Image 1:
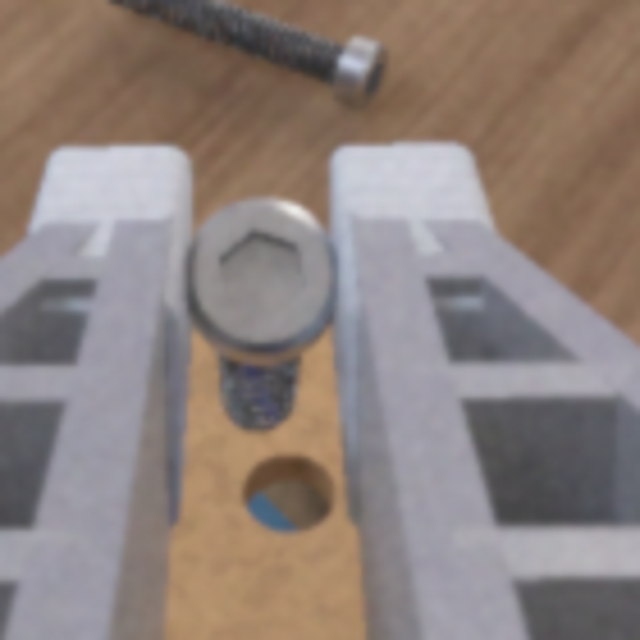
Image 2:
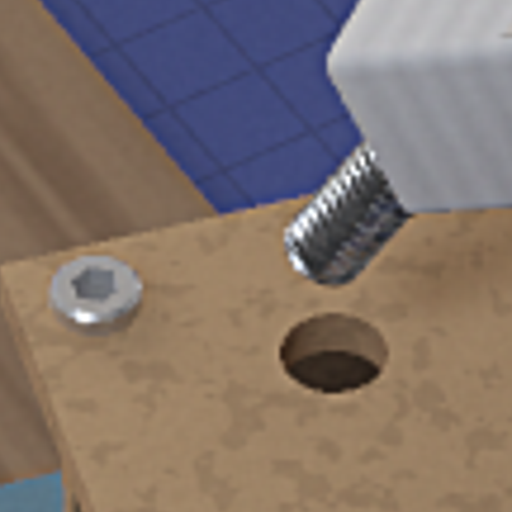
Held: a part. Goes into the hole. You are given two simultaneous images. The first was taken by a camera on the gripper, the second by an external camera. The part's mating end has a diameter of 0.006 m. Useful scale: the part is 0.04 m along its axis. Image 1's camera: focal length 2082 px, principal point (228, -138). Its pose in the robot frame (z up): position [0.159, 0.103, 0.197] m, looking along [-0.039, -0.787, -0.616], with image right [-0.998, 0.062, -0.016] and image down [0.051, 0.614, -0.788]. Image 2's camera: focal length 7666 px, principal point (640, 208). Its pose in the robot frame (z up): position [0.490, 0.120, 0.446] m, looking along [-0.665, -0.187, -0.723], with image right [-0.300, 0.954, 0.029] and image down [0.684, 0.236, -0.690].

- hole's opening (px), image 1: (289, 492)
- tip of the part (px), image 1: (257, 394)
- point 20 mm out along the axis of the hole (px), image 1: (289, 331)
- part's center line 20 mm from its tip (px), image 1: (259, 342)
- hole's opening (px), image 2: (333, 353)
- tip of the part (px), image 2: (321, 251)
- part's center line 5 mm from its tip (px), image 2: (353, 215)
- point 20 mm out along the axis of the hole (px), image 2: (334, 152)
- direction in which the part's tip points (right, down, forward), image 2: [-0.46, 0.49, 0.74]
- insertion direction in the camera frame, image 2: [-0.03, 0.69, 0.72]
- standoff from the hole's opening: 13 mm
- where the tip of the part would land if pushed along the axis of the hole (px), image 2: (321, 377)
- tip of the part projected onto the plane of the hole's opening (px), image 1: (259, 494)
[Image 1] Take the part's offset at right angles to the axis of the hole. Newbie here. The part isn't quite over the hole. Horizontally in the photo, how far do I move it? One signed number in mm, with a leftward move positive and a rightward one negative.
-2 mm
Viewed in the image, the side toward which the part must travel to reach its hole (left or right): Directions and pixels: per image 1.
Right
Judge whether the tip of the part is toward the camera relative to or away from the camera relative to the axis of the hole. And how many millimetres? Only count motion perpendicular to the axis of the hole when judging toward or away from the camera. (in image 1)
0 mm
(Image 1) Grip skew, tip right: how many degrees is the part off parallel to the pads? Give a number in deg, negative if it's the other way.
-1
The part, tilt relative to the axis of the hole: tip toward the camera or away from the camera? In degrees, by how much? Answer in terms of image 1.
away, 28°
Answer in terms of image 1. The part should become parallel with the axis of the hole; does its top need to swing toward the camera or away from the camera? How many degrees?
away, 28°
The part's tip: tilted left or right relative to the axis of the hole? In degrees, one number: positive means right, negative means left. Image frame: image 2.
-26
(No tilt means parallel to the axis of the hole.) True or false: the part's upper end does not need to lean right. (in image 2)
true
